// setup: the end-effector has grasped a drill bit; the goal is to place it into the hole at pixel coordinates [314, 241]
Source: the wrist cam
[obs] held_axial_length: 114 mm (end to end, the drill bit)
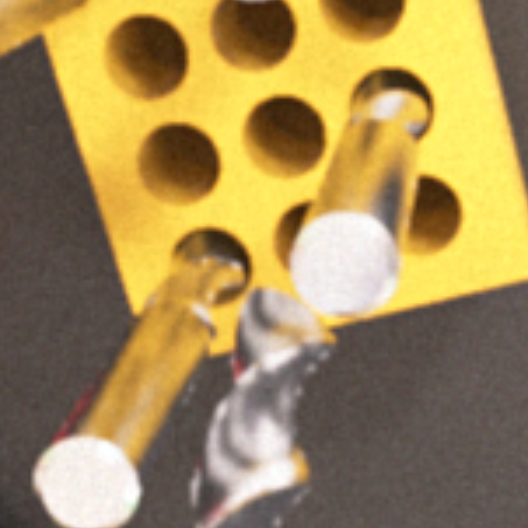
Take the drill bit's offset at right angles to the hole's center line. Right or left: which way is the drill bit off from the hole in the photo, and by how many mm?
Right, 4.3 mm
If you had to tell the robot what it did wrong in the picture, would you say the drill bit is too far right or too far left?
I'd say it's too far right.
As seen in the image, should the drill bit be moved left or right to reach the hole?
Left
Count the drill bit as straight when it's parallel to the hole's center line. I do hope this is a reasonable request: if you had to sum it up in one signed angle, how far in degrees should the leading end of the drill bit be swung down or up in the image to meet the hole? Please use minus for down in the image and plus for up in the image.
-10°
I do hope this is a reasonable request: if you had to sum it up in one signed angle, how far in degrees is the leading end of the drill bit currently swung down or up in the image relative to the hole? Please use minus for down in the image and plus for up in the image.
+10°
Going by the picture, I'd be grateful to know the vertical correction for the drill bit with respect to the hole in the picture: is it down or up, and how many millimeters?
Down, 10.2 mm
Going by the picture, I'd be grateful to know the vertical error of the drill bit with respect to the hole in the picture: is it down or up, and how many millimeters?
Up, 10.2 mm
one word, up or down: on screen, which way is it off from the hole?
up
